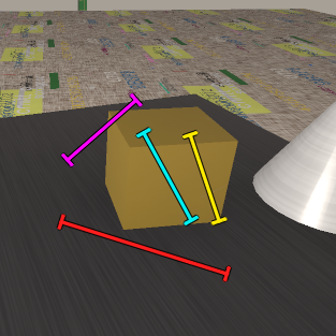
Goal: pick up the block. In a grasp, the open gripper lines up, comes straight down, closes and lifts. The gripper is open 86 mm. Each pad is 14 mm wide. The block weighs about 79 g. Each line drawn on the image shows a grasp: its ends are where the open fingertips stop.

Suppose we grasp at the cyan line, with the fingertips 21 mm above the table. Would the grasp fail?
No.
